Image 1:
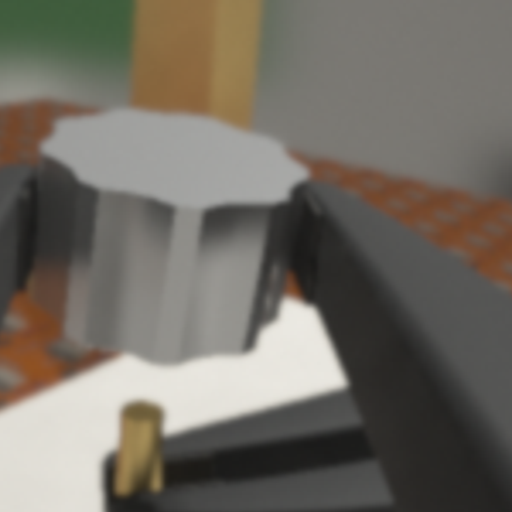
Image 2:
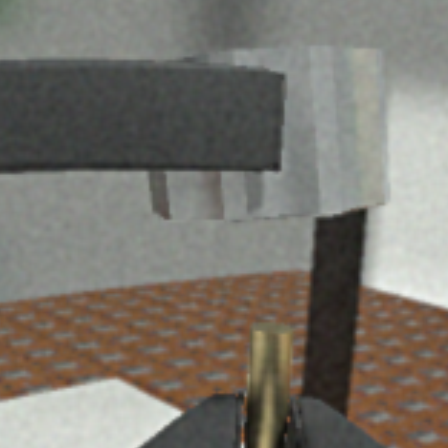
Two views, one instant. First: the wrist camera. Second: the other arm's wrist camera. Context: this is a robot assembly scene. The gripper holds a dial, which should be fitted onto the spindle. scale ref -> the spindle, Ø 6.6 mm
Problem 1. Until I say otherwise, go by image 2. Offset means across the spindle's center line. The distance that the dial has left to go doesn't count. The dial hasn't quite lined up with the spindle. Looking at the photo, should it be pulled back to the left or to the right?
It should be pulled back to the right.
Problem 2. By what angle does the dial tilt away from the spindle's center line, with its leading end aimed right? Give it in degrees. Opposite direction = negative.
8
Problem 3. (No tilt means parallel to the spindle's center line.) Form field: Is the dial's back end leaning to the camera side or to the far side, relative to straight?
The back end leans 3° to the camera side.
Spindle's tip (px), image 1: [142, 410]
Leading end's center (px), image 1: [154, 297]
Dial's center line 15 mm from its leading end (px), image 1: [169, 197]
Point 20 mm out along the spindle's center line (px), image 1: [150, 284]
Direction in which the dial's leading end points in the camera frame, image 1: [-0.12, 0.91, 0.40]
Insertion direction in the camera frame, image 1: [-0.05, 0.96, 0.28]
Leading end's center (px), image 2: [271, 204]
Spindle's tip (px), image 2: [272, 327]
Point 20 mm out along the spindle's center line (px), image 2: [281, 194]
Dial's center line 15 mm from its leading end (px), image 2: [263, 101]
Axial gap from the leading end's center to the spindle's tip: 18.6 mm
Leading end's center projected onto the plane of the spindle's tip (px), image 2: [264, 327]
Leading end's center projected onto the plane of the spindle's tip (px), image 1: [146, 415]
